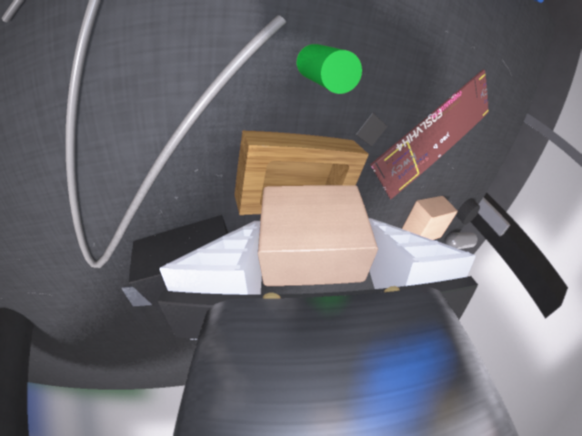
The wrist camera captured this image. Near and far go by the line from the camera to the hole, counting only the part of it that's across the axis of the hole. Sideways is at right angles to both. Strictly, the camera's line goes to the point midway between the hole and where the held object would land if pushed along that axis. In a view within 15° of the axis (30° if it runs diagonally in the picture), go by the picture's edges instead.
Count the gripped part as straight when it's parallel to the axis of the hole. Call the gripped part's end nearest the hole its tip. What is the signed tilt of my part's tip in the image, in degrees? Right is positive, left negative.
16°
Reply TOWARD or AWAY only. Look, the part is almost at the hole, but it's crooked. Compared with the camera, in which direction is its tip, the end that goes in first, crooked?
AWAY
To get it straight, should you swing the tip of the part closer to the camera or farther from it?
closer
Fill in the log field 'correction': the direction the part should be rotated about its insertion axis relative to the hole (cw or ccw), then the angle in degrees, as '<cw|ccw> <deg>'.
cw 14
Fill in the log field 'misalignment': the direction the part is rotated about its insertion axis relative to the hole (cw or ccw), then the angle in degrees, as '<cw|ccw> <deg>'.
ccw 14
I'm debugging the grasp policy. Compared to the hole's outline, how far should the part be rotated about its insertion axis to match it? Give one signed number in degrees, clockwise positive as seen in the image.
14°
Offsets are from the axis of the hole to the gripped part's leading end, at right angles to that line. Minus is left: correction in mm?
4.1 mm
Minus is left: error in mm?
-4.1 mm
